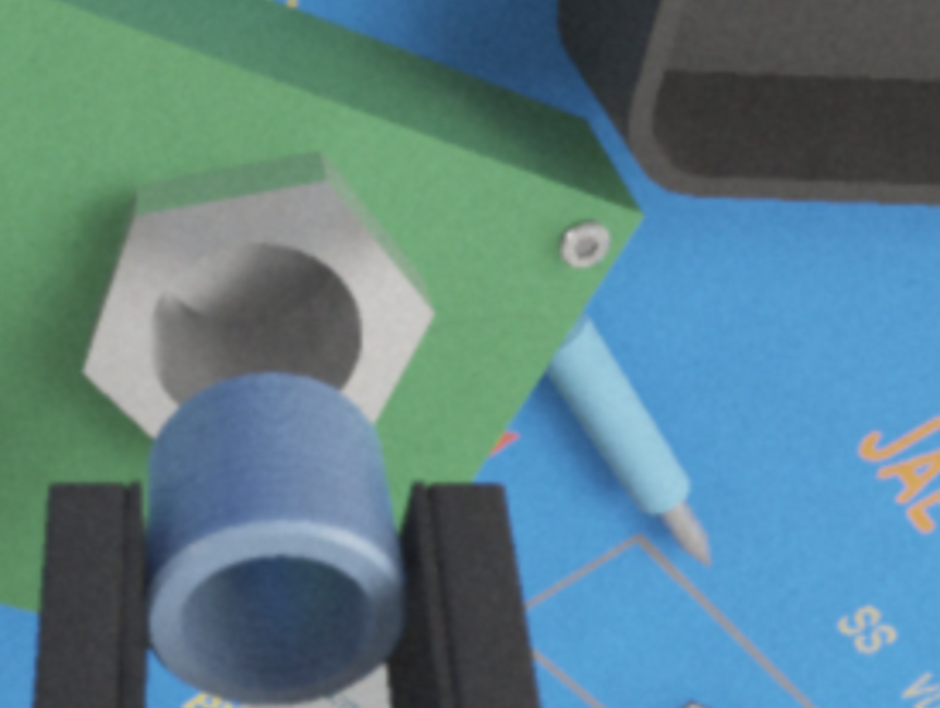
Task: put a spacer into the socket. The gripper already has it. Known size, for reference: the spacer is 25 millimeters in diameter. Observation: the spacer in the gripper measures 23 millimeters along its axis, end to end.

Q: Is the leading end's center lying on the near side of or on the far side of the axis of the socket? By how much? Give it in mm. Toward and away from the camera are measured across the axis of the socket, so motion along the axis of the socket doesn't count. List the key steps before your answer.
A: Leading end at [264, 471], socket at [255, 343]
Gap along the axis ≈ 29.8 mm
Pushed straight in, it lands at [254, 325]
Its miss has a component of 18.2 px to the near side
Scale that way ≈ 6.99 px/mm
Offset = 18.2 / 6.99 = 2.6 mm
=> 2.6 mm to the near side
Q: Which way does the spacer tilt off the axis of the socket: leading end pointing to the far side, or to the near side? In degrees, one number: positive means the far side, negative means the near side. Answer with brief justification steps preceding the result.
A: If it were straight, the spacer would be seen about 38° from end-on
It's seen about 39° from end-on
Its tail end leans 39 - 38 = 1° to the far side, so its leading end points to the near side
=> -1
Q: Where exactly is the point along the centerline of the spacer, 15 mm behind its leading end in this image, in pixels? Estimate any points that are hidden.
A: [271, 568]
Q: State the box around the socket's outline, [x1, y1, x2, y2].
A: [148, 243, 362, 432]
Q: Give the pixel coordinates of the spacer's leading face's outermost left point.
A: [149, 481]
